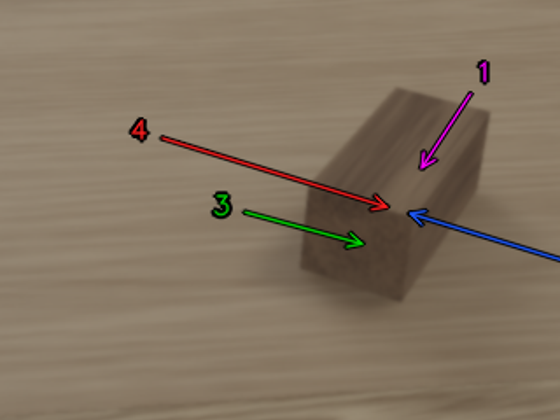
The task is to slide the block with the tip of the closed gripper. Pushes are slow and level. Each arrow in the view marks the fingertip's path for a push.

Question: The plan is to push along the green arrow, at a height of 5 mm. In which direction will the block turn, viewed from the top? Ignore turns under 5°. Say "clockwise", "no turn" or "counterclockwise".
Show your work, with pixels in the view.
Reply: The push goes from [244, 212] to [361, 243].
In the view, it goes mostly right.
The center of mass is at [398, 187]. Projected to the push's height, it's at [395, 209].
The push's line passes below the center of mass.
Pushing right, below the center of mass, turns it counterclockwise.
Answer: counterclockwise
